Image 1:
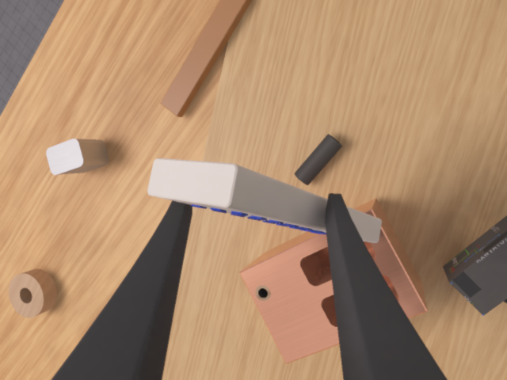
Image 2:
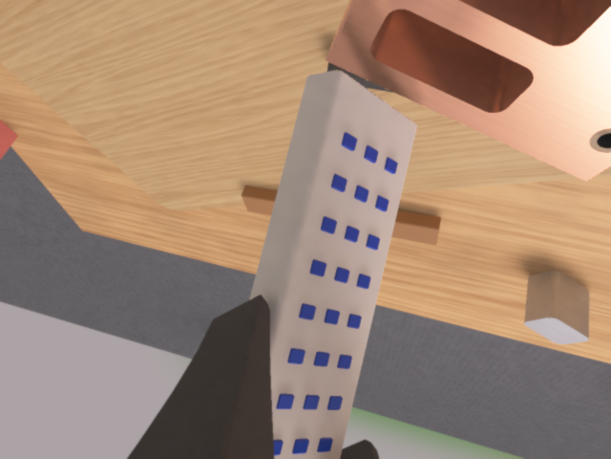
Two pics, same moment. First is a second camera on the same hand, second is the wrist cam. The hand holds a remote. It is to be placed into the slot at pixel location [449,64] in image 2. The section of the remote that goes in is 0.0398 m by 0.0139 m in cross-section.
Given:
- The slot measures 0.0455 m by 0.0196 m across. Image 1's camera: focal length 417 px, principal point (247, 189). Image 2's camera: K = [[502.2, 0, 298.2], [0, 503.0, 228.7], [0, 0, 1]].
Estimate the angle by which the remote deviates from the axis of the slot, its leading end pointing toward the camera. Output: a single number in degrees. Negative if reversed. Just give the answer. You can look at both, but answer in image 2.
23
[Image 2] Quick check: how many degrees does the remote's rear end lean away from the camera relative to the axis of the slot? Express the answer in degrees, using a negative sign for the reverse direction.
23
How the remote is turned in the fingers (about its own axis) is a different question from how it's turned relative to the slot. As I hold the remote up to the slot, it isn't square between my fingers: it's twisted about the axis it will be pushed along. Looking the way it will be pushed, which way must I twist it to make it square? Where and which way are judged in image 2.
Counterclockwise
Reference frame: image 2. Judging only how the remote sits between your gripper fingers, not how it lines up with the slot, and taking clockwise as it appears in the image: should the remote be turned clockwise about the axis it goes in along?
No
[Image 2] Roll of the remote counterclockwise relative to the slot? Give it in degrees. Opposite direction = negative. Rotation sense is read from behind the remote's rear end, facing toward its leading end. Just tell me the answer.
-34
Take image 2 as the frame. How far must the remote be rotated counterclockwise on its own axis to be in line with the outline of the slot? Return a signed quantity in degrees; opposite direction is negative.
34
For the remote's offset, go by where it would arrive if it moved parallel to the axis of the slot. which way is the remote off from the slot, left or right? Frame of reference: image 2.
left
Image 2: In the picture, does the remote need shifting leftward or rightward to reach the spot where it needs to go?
It needs shifting rightward.
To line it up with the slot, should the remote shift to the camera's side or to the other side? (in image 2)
the camera's side
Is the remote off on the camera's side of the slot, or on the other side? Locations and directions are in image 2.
the other side
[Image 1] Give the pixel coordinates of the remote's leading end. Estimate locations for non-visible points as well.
(346, 226)
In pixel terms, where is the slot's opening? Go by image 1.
(336, 260)
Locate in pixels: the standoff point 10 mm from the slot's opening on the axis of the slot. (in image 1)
(334, 264)
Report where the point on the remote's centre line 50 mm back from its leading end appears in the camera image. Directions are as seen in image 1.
(305, 214)
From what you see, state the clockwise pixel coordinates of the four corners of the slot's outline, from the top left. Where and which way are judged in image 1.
(297, 260), (363, 229), (379, 259), (311, 288)
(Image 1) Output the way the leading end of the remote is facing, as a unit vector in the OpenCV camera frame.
[0.59, 0.18, 0.79]
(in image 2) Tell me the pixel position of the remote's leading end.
(365, 101)
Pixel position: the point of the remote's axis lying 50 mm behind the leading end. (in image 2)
(326, 261)
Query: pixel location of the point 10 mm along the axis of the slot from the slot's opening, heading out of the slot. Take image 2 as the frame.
(444, 88)
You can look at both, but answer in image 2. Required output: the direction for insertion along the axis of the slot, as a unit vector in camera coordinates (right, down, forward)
[0.29, -0.83, 0.48]
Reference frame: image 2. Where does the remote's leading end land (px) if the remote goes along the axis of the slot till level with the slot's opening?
(372, 79)
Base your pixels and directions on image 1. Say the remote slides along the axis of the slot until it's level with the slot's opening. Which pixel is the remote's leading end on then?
(348, 223)
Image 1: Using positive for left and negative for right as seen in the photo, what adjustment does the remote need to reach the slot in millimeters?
+7 mm
